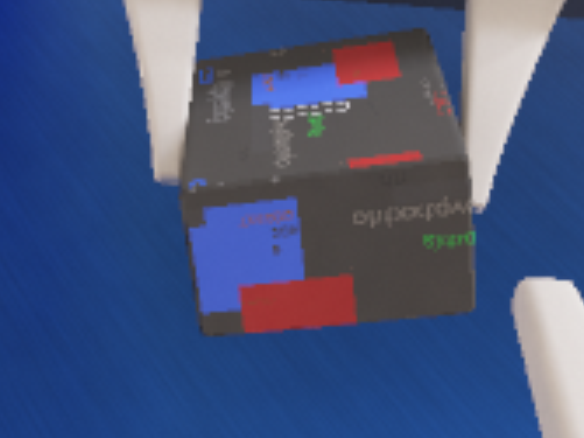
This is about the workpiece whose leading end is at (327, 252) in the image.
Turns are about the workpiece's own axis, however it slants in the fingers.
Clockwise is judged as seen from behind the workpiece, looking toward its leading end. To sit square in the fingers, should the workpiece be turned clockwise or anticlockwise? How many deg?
Anticlockwise, 14°

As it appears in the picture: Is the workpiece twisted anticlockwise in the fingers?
Yes

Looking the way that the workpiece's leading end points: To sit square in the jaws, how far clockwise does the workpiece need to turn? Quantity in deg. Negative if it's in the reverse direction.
-14

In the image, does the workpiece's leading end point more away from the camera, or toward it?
Toward

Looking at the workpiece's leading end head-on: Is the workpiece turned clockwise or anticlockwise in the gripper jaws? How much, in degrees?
Anticlockwise, 14°
